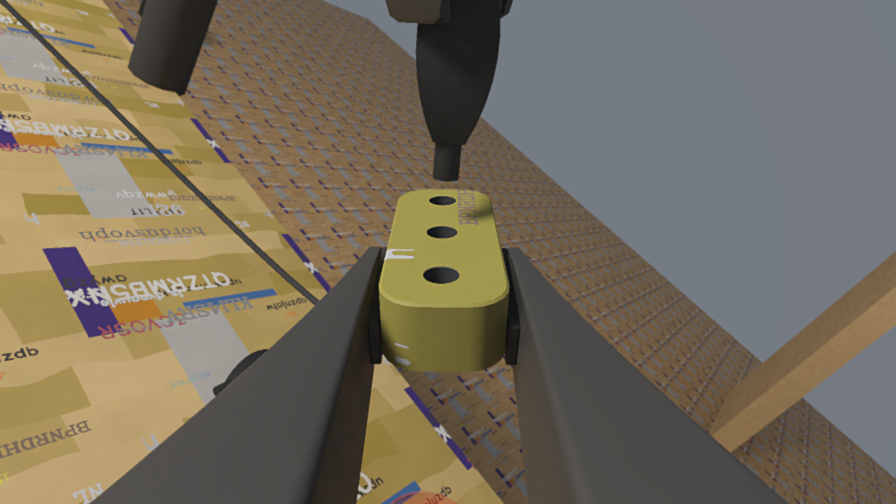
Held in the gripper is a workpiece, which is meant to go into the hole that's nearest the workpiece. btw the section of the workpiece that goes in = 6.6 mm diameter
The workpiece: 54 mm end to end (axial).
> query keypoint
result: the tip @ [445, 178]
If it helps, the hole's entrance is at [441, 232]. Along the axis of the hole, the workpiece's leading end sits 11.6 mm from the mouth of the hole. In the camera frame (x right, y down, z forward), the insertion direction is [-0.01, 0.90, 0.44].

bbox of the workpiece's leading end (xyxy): [432, 176, 458, 181]
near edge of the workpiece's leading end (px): [445, 181]
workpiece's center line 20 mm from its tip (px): [452, 96]
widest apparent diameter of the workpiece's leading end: 26 px
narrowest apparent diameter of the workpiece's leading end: 5 px
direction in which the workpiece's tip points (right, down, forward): [-0.09, 0.94, 0.33]
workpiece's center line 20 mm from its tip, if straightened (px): [446, 97]
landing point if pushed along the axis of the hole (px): [445, 221]
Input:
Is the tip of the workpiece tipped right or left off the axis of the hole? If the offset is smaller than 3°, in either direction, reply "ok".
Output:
left
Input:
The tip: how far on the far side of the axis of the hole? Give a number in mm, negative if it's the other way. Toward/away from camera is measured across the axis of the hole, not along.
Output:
7
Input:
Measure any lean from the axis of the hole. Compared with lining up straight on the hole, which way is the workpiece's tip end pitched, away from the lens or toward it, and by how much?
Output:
Toward the lens, 6.7°
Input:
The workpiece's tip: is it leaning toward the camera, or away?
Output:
toward
